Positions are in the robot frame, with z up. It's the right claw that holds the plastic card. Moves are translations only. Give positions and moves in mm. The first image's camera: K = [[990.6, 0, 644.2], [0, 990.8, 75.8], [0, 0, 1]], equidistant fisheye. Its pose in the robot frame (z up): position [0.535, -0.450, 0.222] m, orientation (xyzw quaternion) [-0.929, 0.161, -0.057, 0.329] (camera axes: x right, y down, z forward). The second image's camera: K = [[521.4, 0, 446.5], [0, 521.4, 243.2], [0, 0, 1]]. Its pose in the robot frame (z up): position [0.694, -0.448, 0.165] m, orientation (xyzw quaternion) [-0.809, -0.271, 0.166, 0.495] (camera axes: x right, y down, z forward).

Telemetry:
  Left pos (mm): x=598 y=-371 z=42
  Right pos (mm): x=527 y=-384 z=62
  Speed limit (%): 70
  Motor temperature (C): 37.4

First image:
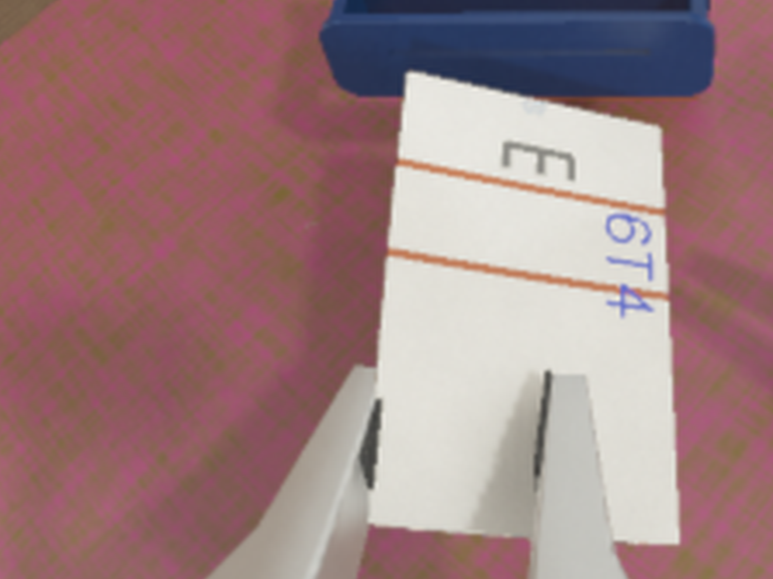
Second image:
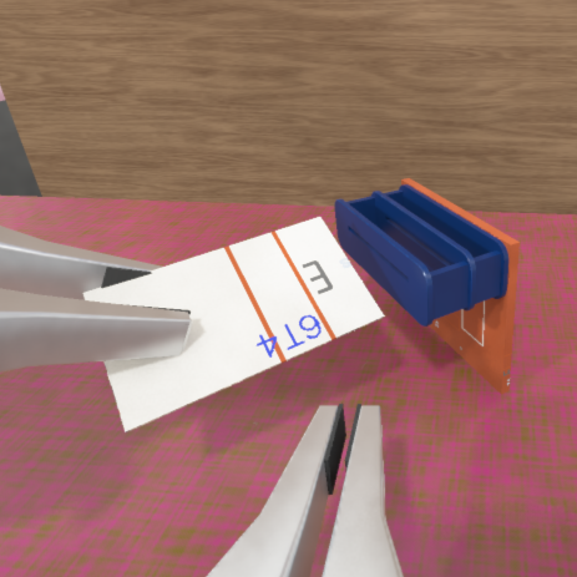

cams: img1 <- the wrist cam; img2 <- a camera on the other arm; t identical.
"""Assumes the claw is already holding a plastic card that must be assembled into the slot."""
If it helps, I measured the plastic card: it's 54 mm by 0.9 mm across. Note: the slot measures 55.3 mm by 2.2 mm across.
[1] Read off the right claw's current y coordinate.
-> -384 mm
